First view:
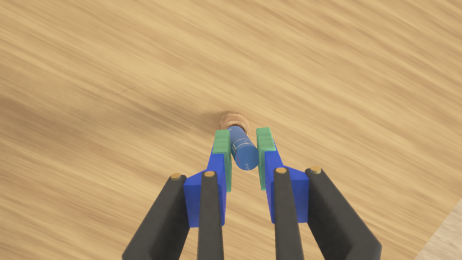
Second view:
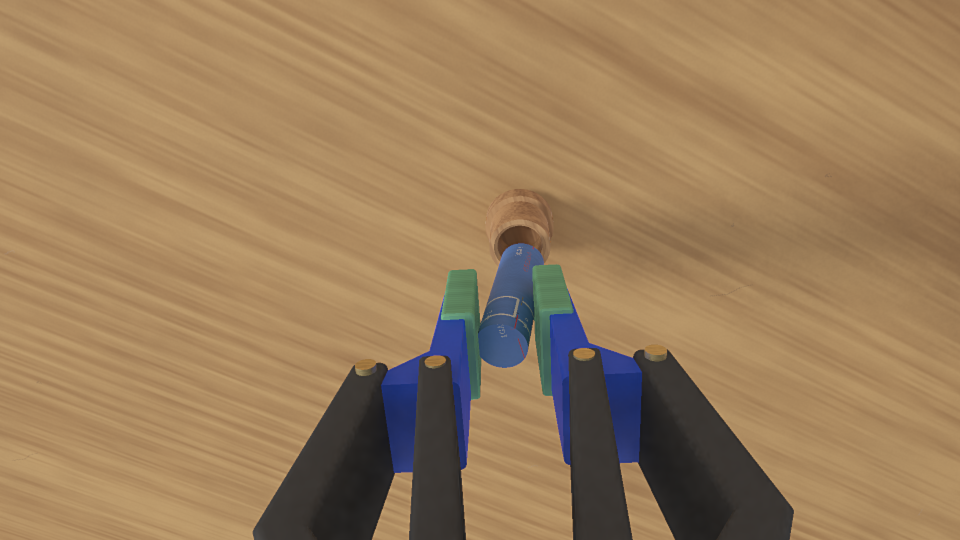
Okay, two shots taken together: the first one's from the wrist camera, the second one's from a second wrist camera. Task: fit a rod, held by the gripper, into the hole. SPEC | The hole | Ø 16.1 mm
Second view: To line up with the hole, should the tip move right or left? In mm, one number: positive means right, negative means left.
-1
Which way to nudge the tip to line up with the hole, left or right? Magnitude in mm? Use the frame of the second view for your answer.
1 mm left
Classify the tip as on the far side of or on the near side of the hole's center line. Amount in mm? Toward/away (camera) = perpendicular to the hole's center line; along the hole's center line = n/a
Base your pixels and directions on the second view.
2 mm to the far side
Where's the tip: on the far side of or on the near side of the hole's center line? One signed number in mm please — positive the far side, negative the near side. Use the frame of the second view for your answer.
2
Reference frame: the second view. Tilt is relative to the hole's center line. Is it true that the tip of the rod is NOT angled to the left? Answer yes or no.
yes
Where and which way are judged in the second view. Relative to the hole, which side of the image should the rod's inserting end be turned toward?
Left
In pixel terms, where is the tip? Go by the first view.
(234, 135)
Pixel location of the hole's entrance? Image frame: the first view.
(235, 134)
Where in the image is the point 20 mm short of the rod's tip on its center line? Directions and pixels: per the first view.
(239, 143)
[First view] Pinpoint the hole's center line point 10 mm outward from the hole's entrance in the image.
(235, 138)
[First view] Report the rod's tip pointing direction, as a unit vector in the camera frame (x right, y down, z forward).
[-0.15, -0.24, 0.96]
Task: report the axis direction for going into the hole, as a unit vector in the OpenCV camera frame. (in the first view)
[-0.01, -0.25, 0.97]
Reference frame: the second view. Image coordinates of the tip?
(522, 262)
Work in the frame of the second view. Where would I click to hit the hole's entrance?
(519, 247)
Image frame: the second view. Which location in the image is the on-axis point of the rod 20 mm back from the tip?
(514, 292)
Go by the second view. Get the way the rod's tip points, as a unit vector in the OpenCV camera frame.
[0.18, -0.49, 0.86]
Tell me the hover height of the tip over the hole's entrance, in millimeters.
8
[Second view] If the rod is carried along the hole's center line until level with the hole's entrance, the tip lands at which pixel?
(522, 251)
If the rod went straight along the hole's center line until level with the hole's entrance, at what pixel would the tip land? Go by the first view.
(234, 132)
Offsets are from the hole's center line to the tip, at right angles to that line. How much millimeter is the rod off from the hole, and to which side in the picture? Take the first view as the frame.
1 mm to the left
